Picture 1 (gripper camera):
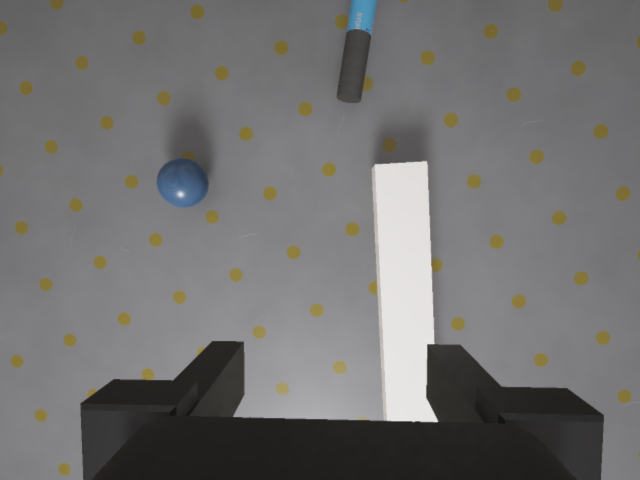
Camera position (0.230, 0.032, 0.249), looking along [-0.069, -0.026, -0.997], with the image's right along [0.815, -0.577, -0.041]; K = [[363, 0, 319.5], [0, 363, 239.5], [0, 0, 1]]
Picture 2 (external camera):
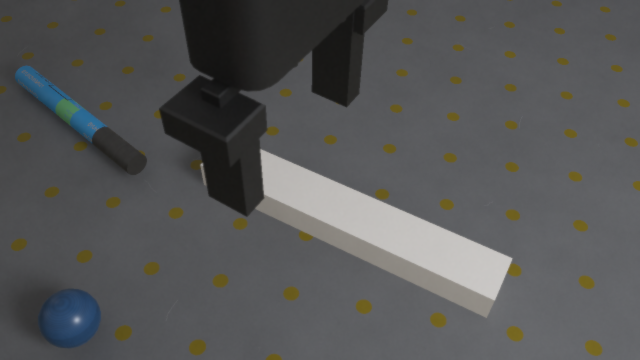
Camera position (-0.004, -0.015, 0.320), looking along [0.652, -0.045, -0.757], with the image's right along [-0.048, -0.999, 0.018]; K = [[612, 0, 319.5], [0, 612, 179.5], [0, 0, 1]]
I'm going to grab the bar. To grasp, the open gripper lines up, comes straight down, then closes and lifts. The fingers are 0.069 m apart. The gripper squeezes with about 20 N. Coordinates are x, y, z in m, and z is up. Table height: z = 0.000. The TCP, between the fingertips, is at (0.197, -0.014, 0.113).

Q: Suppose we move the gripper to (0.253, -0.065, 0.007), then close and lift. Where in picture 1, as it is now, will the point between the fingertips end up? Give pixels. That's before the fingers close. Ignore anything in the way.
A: (447, 317)

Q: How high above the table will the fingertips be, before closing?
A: 0.007 m

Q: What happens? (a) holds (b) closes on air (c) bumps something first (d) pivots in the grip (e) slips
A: c

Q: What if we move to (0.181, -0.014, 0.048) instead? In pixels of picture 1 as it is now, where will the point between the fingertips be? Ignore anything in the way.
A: (311, 335)

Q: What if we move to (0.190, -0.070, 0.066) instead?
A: (385, 424)

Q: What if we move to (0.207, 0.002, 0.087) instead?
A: (332, 303)

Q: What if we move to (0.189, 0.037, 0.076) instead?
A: (259, 260)
